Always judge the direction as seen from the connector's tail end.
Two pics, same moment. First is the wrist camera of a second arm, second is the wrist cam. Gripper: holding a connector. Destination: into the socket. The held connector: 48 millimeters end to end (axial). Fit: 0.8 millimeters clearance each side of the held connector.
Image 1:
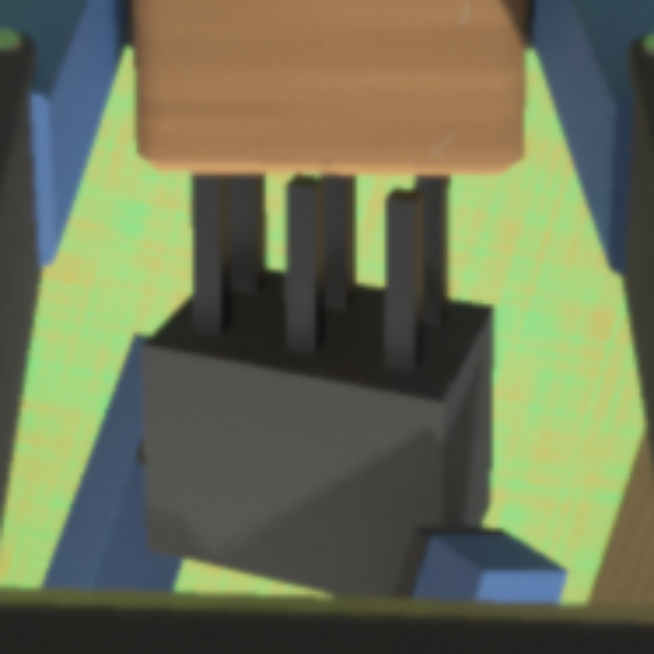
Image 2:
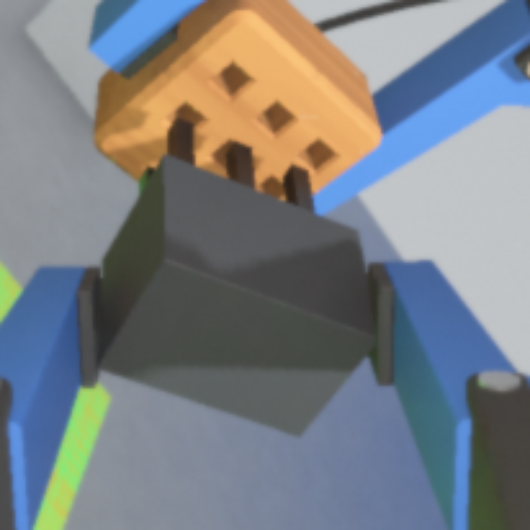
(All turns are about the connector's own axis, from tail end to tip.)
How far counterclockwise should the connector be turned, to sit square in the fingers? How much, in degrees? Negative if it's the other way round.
29
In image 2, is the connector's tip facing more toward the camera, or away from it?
Away
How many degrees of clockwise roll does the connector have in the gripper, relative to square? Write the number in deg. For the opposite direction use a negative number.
29
